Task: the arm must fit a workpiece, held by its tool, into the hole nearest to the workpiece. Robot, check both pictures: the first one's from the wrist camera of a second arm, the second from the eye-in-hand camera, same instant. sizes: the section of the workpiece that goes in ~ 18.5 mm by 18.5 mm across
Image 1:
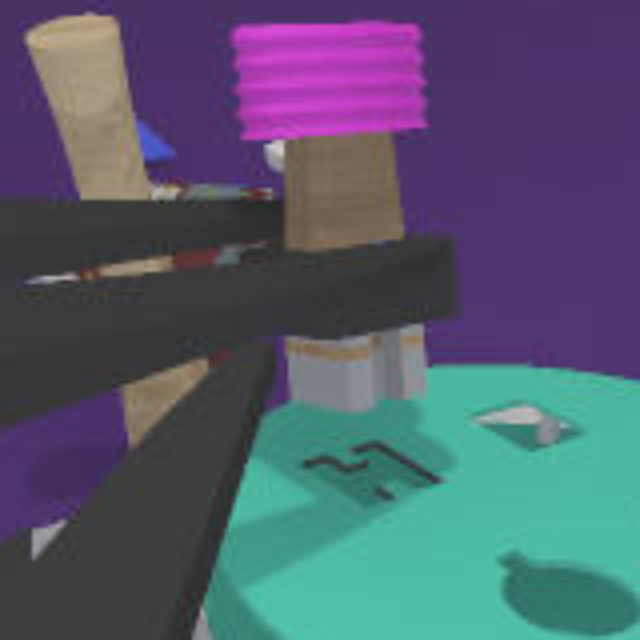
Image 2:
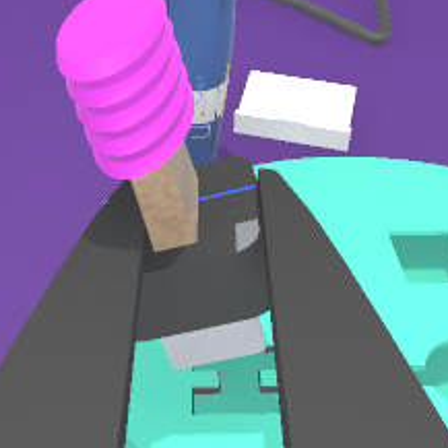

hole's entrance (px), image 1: [371, 472]
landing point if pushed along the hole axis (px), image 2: [218, 382]

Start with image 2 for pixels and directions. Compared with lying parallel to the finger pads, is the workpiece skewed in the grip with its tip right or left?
right

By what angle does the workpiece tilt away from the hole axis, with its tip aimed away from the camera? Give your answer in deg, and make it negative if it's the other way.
1

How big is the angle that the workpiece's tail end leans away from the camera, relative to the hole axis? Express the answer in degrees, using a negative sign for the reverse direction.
-1
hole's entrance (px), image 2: [239, 378]

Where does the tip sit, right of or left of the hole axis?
left

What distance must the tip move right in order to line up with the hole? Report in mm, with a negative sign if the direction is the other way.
4
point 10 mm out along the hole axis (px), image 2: [240, 343]
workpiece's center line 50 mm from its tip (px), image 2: [143, 117]

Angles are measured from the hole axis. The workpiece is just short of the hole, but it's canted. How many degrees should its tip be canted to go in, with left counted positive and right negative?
+16°

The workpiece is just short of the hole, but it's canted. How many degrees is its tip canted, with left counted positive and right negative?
-16°
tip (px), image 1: [359, 398]
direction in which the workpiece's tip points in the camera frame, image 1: [0.05, 0.97, 0.24]
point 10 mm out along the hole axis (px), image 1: [377, 426]
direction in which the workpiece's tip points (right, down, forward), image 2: [0.28, 0.81, 0.52]

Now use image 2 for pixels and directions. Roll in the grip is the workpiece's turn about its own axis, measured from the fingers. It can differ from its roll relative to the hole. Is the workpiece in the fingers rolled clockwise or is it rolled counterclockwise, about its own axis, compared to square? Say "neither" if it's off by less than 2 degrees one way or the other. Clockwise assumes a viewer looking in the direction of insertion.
neither
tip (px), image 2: [219, 331]

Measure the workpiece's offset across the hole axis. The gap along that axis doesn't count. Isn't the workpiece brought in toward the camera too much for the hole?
Yes

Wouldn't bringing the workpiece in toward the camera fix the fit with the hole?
No
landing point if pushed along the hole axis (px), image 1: [352, 464]
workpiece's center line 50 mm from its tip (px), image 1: [337, 131]

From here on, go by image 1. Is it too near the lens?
No

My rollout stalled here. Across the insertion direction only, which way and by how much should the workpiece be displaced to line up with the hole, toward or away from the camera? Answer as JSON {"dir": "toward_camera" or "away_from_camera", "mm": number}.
{"dir": "toward_camera", "mm": 3}
